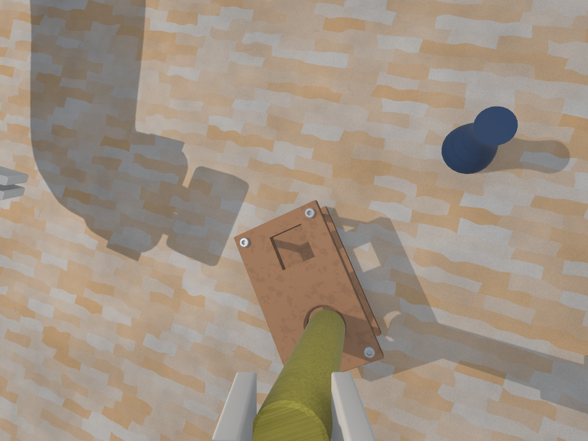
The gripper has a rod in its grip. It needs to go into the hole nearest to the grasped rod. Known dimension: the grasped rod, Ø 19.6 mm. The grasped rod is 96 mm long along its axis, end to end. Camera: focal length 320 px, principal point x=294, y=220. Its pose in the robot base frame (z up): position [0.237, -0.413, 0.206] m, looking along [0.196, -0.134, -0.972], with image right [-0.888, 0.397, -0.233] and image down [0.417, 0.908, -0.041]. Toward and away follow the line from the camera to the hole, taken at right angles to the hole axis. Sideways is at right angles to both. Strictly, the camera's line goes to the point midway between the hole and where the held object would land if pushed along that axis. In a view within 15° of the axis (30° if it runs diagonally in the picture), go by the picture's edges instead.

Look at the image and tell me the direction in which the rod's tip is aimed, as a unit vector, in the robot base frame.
[0.03, -0.02, -1.00]
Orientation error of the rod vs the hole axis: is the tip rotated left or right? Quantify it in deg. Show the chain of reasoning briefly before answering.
Tip at x=326, y=327
50 mm back along its center line: x=314, y=366
If it were straight, that would be at x=309, y=365
The difference has a component of 4.7 px right
At about 2.74 px/mm, that's 4.7 / 2.74 = 1.7 mm
Its tail end leans asin(1.7 / 50) = 2° that way, so its tip points left
Answer: Left, 2°
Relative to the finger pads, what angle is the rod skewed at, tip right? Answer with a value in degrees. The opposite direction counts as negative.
11
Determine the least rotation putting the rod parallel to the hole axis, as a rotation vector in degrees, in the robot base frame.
[1, 2, 0]
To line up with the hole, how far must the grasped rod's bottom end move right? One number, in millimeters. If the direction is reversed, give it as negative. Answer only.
-1.3
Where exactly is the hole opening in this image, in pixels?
x=324, y=326
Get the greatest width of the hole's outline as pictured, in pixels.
39 px
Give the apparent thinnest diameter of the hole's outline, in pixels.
36 px
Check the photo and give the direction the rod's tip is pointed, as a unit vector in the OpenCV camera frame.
[0.20, 0.04, 0.98]
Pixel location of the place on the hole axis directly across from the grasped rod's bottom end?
x=324, y=326
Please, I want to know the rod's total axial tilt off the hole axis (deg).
2°
